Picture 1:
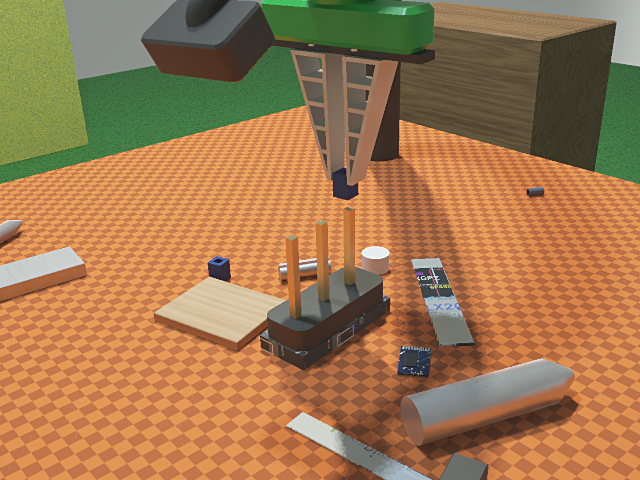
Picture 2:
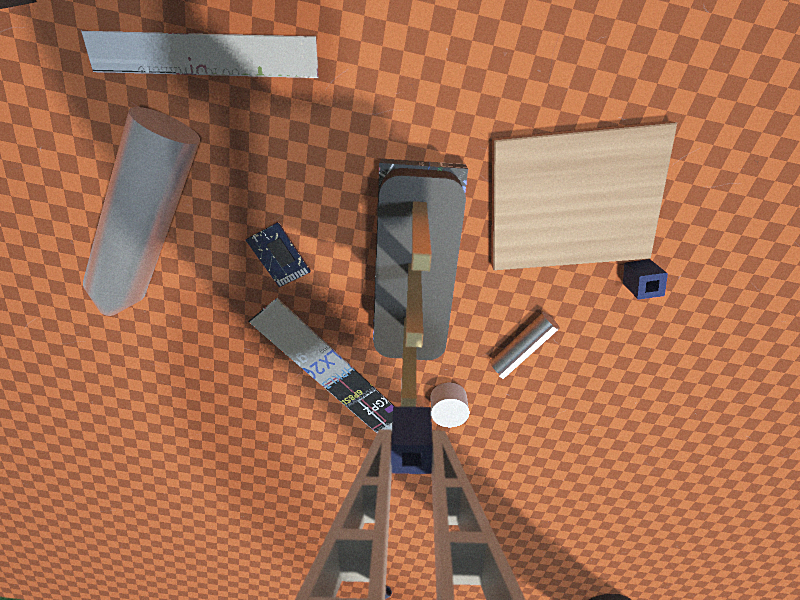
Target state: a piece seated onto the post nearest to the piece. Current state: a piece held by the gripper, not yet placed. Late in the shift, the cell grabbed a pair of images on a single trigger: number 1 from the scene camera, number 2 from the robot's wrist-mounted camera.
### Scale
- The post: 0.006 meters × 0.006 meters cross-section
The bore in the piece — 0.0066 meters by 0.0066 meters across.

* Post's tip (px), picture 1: (349, 208)
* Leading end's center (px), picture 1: (345, 195)
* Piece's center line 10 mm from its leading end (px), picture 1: (345, 182)
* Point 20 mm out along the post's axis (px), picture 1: (348, 182)
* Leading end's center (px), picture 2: (411, 420)
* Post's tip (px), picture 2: (408, 404)
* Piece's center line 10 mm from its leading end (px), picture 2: (411, 440)
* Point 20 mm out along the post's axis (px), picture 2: (407, 444)
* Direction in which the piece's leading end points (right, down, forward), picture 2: [0.03, -0.48, 0.88]
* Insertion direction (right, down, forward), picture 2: [0.03, -0.48, 0.88]
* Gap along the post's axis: 10.1 mm
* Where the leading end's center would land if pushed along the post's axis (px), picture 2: (412, 401)
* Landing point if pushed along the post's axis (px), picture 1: (345, 208)
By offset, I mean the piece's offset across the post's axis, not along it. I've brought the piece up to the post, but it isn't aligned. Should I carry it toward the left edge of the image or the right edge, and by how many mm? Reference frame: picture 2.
The left edge, 1.4 mm
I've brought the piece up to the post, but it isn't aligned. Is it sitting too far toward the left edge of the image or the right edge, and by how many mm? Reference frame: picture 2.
The right edge, 1.4 mm
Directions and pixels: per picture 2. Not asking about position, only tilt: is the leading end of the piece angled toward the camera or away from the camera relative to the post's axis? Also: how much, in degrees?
0°
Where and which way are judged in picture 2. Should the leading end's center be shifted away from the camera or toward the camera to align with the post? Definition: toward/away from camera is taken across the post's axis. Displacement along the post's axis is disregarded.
Away
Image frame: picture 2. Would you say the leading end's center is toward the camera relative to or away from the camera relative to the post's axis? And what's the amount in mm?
Toward, 1.9 mm
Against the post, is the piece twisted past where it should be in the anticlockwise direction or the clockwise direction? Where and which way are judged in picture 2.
anticlockwise
